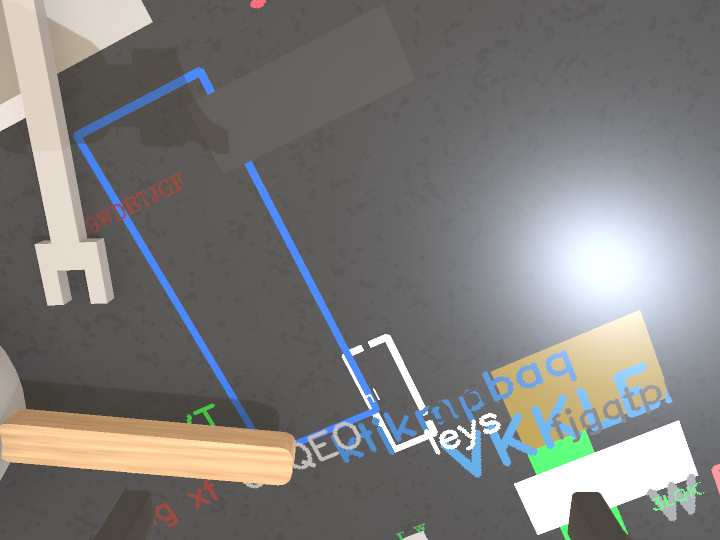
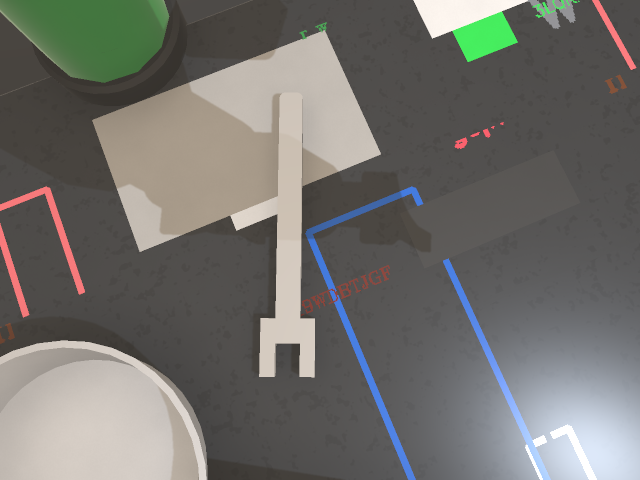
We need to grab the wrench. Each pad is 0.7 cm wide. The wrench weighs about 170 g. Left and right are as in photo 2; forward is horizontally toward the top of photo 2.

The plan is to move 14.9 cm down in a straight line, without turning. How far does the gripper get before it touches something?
All the way
